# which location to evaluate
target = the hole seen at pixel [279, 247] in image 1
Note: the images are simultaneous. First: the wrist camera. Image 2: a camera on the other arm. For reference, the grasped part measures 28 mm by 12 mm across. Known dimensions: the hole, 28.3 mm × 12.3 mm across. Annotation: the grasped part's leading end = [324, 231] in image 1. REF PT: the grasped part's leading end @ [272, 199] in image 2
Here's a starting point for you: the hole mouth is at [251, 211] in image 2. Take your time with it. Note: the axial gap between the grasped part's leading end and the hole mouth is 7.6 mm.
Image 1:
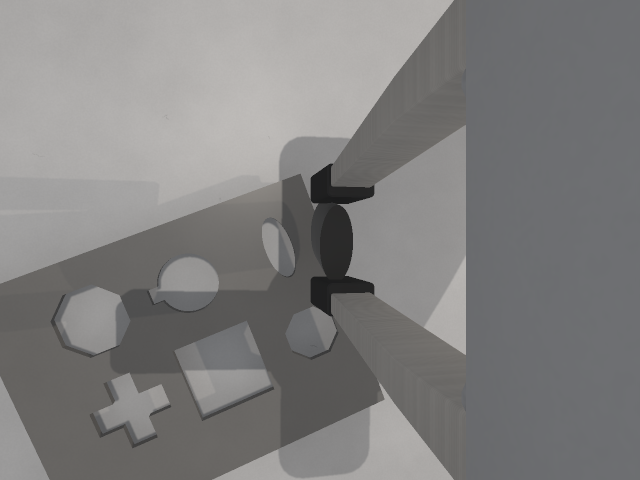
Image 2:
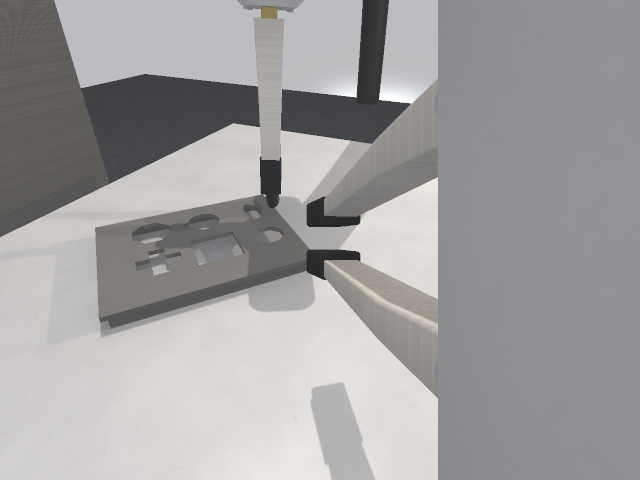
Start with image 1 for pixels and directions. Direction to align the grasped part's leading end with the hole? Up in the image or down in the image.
Down
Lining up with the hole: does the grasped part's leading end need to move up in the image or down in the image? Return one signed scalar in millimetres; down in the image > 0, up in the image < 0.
+7
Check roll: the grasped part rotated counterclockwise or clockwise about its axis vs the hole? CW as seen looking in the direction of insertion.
Clockwise
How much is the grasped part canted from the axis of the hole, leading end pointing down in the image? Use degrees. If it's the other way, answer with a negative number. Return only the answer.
-5
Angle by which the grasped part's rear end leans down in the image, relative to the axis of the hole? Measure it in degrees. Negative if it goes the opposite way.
+5
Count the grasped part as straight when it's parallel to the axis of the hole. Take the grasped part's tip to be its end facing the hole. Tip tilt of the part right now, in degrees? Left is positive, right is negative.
-4°
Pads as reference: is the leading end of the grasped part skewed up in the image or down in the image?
Up
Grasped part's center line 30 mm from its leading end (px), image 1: [334, 242]
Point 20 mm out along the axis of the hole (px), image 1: [283, 251]
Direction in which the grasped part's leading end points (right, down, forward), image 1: [-0.11, -0.14, 0.98]
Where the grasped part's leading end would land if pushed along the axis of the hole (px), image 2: [273, 206]
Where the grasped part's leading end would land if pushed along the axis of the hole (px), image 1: [321, 231]
